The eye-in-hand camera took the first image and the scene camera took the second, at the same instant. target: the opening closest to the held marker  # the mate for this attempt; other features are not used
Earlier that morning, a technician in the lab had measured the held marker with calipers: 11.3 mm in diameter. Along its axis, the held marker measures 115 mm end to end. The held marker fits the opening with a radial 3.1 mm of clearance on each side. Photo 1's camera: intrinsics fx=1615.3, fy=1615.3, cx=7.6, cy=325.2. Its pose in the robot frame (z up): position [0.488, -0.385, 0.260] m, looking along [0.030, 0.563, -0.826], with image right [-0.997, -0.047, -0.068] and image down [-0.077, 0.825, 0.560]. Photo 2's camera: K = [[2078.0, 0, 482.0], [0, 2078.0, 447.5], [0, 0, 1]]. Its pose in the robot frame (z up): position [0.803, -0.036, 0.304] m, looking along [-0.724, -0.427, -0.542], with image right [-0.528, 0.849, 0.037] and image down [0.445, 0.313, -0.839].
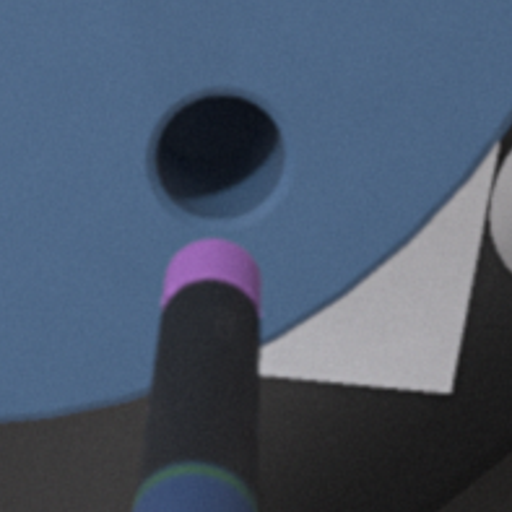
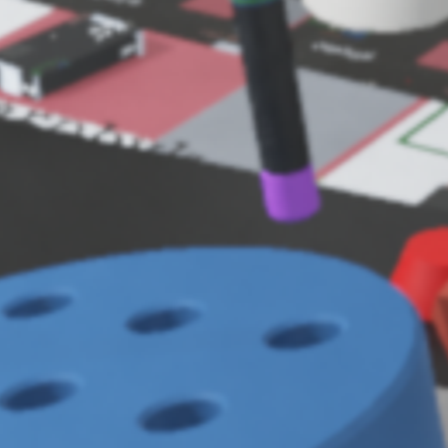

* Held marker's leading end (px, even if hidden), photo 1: (213, 279)
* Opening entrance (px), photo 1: (220, 160)
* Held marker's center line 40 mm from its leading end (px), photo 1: (199, 456)
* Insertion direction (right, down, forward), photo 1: [0.05, -0.35, 0.94]
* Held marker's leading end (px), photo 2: (294, 211)
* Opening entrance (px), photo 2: (304, 331)
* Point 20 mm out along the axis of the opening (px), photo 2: (287, 250)
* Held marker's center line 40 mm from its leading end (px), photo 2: (265, 41)
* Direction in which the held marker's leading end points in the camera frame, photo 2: [0.11, 0.83, 0.55]
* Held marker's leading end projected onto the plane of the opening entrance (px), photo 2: (321, 338)
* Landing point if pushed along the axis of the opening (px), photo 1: (198, 207)

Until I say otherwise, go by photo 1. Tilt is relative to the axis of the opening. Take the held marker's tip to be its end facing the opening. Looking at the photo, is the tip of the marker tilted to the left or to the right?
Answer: To the right.

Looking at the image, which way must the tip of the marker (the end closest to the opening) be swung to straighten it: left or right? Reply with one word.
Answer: left

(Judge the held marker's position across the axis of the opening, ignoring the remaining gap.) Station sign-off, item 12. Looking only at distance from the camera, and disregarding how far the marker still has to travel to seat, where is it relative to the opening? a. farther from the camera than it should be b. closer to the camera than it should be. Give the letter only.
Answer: a

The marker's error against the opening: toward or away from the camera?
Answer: Away

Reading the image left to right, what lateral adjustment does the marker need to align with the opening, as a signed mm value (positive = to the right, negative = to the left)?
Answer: +4 mm

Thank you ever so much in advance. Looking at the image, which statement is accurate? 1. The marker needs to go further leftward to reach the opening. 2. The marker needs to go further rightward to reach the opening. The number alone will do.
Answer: 2

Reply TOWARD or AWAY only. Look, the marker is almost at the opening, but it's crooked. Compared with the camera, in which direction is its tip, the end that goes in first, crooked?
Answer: TOWARD

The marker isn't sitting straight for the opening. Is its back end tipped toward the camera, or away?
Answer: Away
